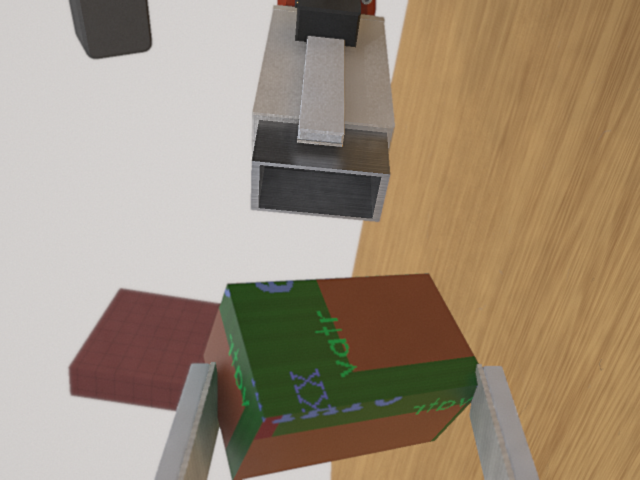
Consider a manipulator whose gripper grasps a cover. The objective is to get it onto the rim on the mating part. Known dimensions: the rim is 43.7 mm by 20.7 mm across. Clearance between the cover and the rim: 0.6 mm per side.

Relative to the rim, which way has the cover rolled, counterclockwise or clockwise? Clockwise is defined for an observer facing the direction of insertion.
clockwise
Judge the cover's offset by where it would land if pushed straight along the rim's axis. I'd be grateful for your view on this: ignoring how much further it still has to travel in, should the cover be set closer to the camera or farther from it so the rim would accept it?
farther
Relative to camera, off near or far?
Near
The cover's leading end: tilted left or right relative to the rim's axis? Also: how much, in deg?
left, 20.1°
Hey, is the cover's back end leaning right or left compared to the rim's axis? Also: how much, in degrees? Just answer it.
right, 20.1°
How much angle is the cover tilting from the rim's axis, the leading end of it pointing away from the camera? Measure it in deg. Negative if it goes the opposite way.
-4.8
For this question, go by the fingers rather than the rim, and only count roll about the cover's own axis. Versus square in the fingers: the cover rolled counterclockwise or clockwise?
clockwise
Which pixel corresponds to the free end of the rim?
(318, 192)
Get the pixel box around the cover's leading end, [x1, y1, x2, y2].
[203, 272, 428, 354]
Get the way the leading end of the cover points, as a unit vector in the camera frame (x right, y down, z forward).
[-0.31, -0.73, 0.61]
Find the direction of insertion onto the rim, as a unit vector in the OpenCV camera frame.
[0.03, -0.70, 0.71]
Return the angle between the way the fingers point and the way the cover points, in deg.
28.2°
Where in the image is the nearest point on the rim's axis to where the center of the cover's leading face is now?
(309, 357)
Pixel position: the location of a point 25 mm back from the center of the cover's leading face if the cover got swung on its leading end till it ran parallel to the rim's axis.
(313, 411)
